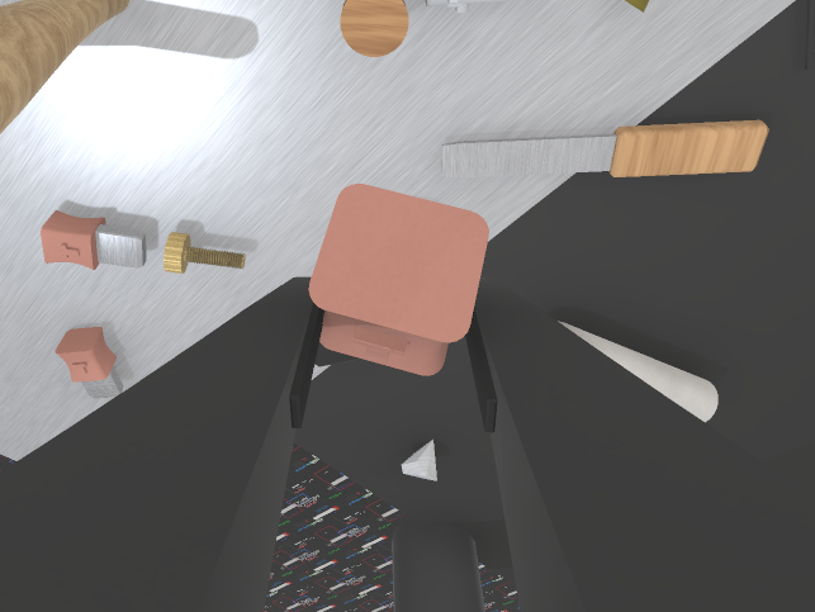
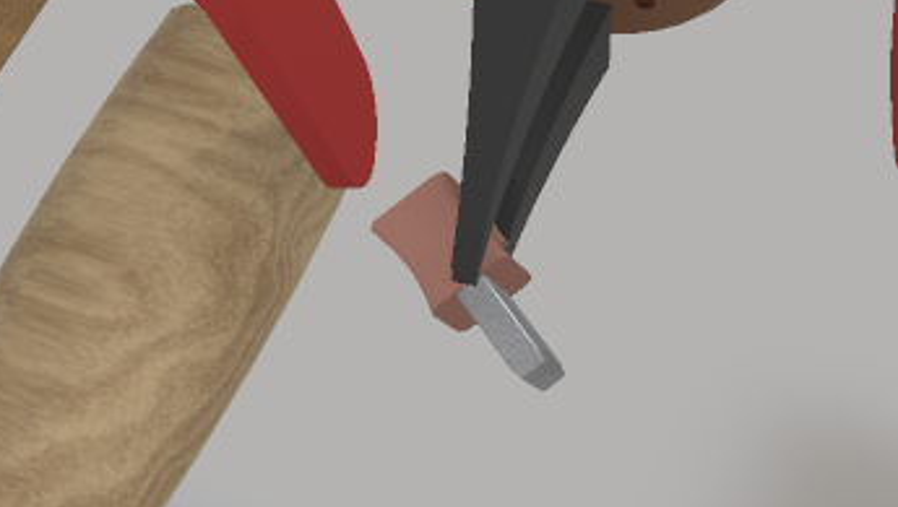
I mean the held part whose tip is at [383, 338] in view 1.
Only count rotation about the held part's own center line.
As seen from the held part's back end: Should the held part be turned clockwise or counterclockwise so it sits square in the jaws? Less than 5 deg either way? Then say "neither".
Counterclockwise

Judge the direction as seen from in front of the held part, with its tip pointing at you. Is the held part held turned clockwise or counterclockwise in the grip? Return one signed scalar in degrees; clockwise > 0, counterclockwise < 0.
-14

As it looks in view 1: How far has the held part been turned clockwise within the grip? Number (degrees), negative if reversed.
14

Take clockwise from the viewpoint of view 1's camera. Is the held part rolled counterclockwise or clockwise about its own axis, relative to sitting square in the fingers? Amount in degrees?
14 deg clockwise
